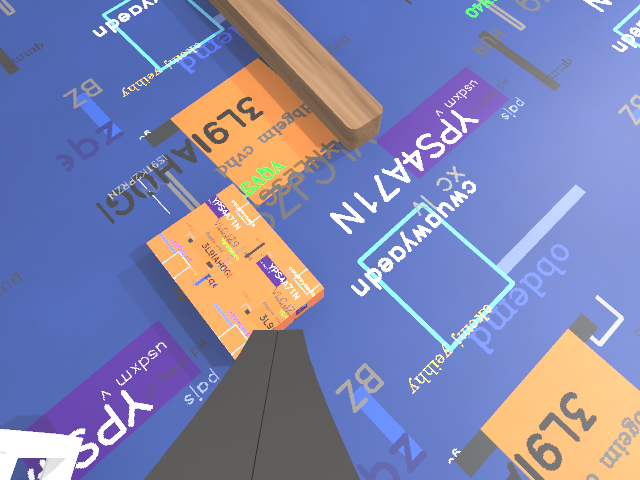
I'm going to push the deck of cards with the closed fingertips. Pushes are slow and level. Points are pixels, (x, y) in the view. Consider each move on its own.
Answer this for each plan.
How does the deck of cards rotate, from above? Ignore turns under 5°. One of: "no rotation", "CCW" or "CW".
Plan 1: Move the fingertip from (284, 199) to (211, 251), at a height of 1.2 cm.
CCW
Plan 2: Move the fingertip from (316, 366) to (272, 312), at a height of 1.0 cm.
no rotation
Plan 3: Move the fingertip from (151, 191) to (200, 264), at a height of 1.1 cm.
CCW
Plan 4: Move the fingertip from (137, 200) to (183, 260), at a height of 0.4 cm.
CCW
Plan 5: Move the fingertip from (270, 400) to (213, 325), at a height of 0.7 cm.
CW
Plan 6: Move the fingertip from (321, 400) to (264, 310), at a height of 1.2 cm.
no rotation
